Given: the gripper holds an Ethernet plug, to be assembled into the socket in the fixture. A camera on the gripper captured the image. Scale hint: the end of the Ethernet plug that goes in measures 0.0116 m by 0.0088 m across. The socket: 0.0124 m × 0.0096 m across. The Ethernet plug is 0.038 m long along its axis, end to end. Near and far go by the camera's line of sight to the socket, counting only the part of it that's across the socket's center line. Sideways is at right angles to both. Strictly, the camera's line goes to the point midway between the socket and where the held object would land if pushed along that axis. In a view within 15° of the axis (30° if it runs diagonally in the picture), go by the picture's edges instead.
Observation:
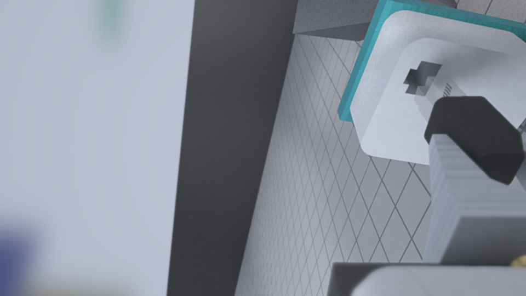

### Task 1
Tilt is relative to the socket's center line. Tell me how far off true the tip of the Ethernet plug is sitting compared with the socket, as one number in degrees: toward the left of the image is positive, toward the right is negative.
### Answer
3°

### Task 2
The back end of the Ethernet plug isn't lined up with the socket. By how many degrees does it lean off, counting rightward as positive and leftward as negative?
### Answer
+3°

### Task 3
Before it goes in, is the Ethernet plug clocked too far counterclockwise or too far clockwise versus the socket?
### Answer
counterclockwise

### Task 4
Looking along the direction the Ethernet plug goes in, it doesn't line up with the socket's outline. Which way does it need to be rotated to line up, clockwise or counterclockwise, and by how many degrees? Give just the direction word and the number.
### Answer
clockwise 11
